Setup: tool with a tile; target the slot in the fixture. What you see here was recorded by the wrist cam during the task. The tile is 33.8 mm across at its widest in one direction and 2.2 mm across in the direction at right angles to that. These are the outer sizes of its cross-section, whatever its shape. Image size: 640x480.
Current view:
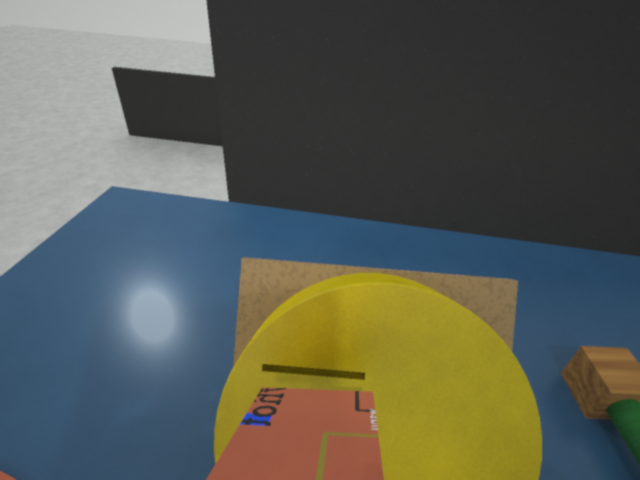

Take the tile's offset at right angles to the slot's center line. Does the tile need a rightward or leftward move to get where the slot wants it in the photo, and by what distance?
Leftward, 2 mm

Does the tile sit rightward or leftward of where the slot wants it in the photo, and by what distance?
Rightward, 2 mm

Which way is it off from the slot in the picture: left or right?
Right

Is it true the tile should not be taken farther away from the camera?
Yes

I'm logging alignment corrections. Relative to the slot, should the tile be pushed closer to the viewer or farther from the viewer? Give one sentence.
It should be pushed closer to the viewer.

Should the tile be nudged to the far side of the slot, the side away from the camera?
No

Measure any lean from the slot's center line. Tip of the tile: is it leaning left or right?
Right.

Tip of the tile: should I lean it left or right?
Left.

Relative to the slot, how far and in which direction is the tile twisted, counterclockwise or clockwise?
It's twisted 4° counterclockwise.

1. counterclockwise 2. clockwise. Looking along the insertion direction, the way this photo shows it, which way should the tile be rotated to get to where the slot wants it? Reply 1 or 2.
2

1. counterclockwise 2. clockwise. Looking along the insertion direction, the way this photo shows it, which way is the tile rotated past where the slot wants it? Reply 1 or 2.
1
